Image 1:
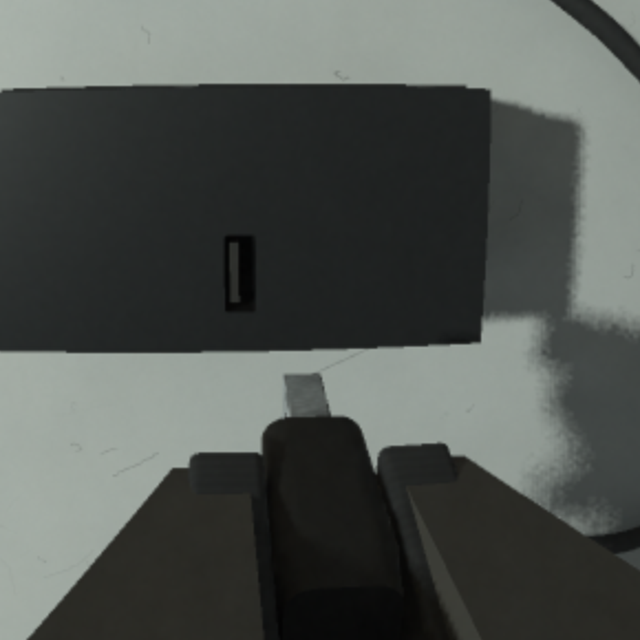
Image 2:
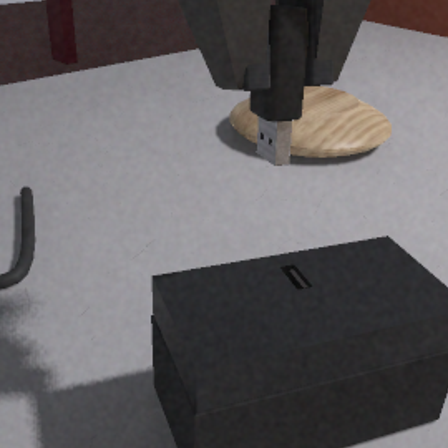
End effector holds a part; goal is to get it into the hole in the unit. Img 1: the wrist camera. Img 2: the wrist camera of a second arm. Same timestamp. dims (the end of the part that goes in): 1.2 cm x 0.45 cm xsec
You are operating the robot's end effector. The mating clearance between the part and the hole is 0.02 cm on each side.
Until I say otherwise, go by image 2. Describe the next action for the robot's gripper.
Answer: Swing the part's tail end 4.7° nearer to the camera, pivoting on its tip. Move the part 9.9 mm to the right and 5.7 mm nearer to the camera. Then guide it straight in.
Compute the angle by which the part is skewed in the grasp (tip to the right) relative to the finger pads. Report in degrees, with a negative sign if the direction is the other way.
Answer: -0.7
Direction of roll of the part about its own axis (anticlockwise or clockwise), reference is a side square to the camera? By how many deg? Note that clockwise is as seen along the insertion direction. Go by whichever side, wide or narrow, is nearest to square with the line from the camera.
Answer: 25.6° anticlockwise
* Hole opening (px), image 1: (240, 274)
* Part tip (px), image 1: (300, 417)
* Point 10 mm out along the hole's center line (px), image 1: (242, 290)
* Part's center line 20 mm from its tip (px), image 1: (318, 515)
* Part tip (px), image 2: (272, 159)
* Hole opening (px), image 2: (295, 276)
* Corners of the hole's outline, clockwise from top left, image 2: (279, 267), (294, 264), (313, 286), (297, 289)
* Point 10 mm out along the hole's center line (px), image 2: (299, 247)
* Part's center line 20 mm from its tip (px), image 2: (276, 83)
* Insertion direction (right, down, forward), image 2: [-0.04, 0.84, 0.54]
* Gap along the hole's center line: 33.6 mm
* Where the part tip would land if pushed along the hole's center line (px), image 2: (263, 263)
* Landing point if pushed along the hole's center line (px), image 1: (279, 332)
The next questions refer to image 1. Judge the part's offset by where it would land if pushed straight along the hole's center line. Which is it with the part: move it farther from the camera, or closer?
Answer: Move it closer to the camera, 10.6 mm.
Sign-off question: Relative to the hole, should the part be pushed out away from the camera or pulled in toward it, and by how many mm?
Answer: In toward the camera, 10.6 mm
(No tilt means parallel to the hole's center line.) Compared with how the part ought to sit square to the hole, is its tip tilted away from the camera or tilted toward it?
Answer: Toward it
